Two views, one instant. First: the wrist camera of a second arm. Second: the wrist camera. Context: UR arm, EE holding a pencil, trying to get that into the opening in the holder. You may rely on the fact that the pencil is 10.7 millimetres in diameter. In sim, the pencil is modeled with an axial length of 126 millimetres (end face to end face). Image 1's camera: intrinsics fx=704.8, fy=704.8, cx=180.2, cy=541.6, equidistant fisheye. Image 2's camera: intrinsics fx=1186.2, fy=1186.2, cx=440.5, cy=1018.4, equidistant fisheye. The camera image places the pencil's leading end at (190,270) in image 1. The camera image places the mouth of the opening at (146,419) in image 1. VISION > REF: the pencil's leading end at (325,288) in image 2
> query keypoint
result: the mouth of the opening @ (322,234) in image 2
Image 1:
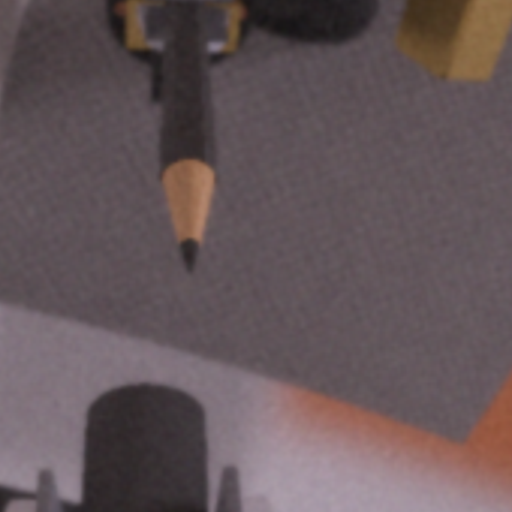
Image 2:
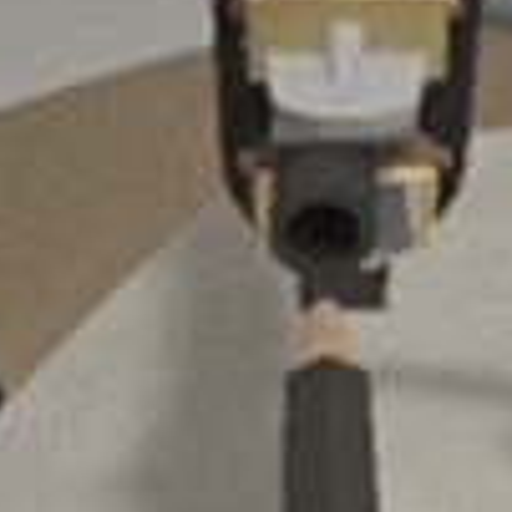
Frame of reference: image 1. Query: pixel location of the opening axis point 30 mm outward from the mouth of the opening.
(149,267)
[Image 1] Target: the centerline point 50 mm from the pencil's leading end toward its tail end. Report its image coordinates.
(187,108)
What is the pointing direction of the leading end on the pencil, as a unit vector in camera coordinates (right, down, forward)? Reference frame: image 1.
[0.00, 0.92, -0.40]
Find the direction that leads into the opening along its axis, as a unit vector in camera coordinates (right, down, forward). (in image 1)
[0.01, 0.91, -0.42]
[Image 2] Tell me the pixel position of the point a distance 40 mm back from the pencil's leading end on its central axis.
(329,477)
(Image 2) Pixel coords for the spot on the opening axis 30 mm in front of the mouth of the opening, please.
(318,336)
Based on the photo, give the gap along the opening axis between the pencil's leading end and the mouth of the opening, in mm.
28.6 mm
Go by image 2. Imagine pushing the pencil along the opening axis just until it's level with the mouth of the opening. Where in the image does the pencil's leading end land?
(328,196)
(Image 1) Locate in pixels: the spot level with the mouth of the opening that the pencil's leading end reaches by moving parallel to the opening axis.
(194,416)
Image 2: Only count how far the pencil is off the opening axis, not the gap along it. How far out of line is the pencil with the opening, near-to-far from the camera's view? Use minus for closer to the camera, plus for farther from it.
-6.5 mm
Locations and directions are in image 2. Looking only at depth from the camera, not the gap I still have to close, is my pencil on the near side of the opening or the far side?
It's on the near side.
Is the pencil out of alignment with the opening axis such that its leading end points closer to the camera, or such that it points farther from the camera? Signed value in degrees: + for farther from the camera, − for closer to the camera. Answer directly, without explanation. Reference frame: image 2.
1
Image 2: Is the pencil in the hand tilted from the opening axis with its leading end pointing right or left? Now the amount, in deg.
Left, 1°
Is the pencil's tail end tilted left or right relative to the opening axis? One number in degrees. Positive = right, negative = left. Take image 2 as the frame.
1
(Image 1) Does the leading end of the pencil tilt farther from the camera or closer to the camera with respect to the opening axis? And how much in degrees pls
Farther, 1°
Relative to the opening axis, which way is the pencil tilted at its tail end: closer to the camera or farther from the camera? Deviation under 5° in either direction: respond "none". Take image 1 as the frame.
none
